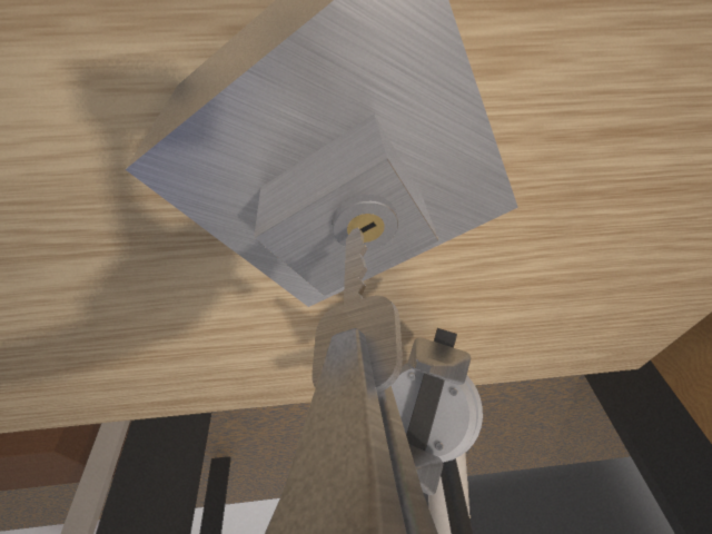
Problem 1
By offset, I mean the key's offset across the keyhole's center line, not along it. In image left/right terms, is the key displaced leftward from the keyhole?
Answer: Yes
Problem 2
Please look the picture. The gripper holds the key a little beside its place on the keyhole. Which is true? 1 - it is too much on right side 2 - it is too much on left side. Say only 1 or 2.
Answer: 2
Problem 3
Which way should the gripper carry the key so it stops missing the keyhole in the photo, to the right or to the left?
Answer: It should carry it to the right.
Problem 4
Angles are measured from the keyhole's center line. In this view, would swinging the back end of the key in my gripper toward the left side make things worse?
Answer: Yes
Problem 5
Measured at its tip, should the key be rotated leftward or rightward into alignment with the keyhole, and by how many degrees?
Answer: Leftward, 7°
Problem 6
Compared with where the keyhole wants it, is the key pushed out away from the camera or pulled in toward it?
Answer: Pulled in
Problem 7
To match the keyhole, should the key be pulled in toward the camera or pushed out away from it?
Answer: Pushed out
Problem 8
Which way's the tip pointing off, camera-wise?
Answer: Toward the camera.
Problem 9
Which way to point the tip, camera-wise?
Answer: Away from the camera.
